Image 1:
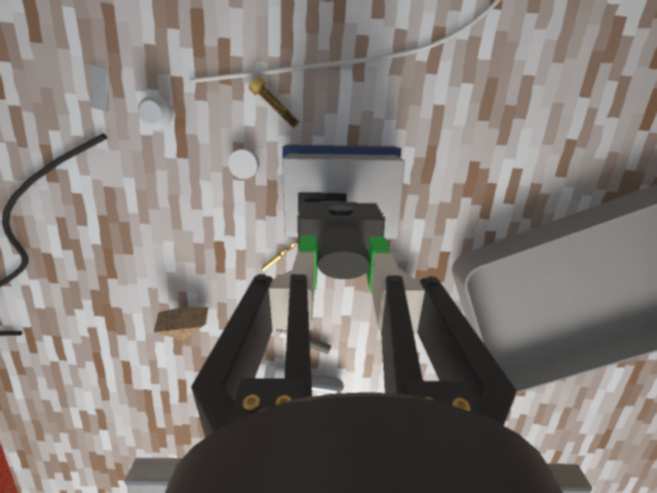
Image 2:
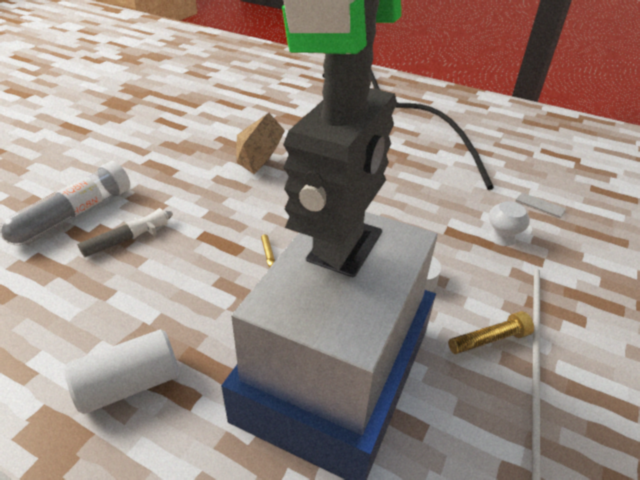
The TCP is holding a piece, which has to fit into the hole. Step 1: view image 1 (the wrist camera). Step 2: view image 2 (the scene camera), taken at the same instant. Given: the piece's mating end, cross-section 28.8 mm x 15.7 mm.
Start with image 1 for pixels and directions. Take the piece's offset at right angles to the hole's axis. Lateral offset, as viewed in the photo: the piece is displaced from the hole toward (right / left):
Right

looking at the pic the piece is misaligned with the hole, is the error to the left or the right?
to the right

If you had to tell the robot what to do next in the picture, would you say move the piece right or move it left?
I'd say move it left.
